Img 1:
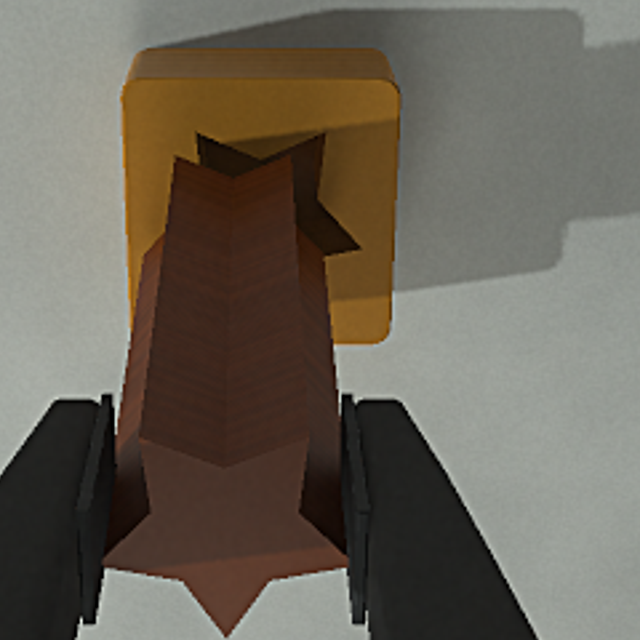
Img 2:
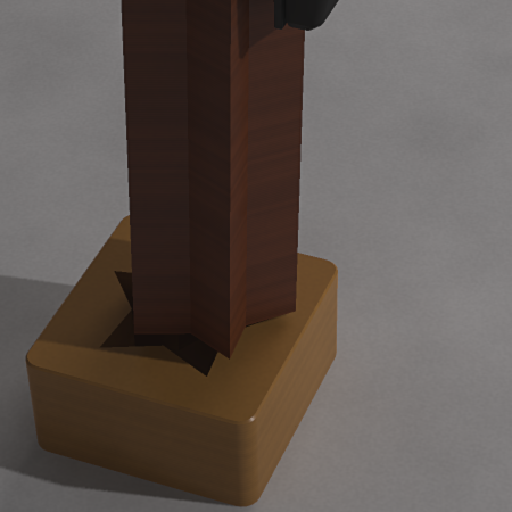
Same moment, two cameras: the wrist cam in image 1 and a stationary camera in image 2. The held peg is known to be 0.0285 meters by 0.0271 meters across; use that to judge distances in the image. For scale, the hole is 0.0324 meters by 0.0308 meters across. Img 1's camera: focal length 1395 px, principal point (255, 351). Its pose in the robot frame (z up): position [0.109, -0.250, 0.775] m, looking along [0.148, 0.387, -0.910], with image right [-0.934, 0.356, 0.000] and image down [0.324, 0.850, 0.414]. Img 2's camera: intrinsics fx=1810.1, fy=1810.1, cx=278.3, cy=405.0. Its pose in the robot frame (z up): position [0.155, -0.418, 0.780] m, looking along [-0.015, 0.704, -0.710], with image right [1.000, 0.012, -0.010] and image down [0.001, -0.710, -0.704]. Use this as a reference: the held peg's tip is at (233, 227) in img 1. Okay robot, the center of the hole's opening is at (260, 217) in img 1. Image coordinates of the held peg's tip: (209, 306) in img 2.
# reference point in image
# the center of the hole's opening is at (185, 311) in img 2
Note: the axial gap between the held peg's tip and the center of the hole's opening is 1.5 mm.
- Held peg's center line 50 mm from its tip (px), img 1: (228, 393)
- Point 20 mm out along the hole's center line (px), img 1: (261, 262)
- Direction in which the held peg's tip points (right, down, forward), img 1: [0.00, -0.49, 0.87]
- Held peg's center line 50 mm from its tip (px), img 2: (208, 51)
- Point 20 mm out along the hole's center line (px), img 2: (179, 222)
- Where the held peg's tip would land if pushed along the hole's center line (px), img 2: (210, 312)
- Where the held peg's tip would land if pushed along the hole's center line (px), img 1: (233, 224)
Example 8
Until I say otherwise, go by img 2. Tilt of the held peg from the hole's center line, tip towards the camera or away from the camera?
Towards
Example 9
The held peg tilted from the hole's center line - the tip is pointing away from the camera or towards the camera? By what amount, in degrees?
Towards, 5 degrees
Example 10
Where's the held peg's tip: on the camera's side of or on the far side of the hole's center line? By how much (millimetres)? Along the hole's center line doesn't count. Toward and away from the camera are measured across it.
Camera's side, 0.8 mm
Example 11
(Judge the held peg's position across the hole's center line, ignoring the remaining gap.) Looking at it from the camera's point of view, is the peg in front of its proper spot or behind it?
front
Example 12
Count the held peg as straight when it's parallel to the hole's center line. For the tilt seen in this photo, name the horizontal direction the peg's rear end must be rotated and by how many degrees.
Left, 2°
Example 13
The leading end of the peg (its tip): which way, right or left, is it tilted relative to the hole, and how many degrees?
Left, 2°
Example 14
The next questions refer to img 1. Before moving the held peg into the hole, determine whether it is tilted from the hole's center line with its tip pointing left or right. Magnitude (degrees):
0 degrees
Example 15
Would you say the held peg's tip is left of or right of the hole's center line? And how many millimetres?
Left, 4.2 mm
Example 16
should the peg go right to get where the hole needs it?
yes
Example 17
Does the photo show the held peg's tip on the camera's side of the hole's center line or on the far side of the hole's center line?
Far side
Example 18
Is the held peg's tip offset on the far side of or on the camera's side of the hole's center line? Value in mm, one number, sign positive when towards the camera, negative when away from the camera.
-1.2
